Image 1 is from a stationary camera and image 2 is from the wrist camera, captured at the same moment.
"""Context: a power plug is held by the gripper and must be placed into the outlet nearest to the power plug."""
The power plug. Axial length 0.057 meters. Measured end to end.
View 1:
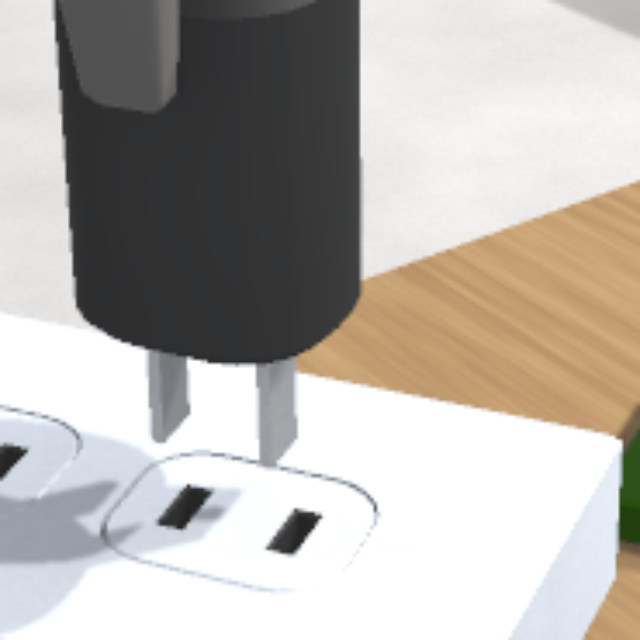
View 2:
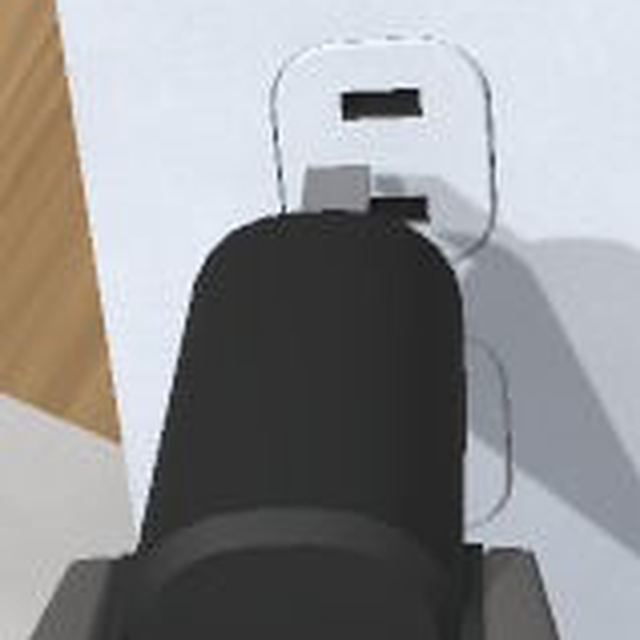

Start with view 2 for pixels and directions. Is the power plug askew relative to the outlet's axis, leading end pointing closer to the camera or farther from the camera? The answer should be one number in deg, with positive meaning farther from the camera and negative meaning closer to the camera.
0

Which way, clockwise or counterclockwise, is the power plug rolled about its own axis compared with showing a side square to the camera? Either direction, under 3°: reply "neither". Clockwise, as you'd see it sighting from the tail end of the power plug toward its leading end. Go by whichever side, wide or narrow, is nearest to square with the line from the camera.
Counterclockwise

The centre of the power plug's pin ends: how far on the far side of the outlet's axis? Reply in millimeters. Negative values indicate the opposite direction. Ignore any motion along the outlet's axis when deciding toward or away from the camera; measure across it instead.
4.0

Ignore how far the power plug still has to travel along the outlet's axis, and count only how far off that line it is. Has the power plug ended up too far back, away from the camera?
Yes
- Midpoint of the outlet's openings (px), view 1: (239, 519)
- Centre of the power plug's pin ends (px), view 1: (224, 442)
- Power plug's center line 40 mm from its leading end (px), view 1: (210, 102)
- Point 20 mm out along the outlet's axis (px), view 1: (232, 358)
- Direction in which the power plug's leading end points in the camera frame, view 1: [0.06, 0.86, 0.51]
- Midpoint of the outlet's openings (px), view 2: (385, 158)
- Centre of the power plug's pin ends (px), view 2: (342, 224)
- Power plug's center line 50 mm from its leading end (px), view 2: (302, 612)
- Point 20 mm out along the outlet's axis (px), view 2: (376, 278)
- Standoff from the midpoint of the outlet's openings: 6.4 mm
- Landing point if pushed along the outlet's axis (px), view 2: (346, 188)
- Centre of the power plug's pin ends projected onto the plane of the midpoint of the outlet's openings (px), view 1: (226, 492)
